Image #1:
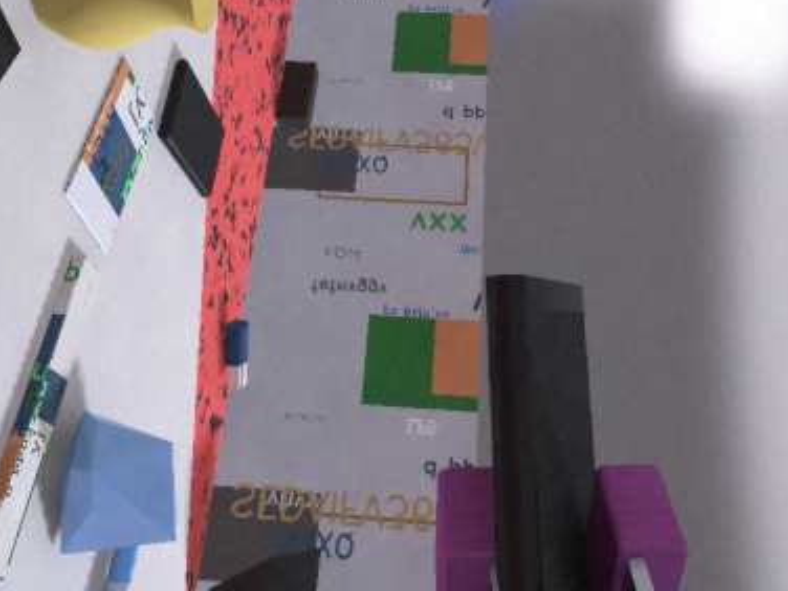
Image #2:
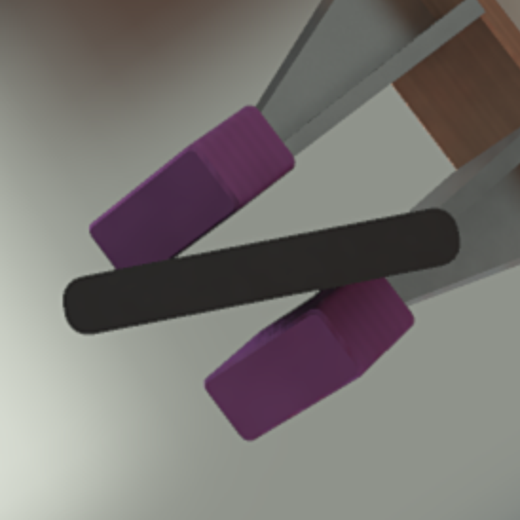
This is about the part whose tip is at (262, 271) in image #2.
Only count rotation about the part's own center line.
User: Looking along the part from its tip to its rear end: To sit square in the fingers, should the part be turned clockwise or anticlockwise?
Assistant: Anticlockwise
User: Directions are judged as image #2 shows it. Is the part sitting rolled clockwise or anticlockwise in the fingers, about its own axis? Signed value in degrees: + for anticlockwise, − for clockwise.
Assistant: -26
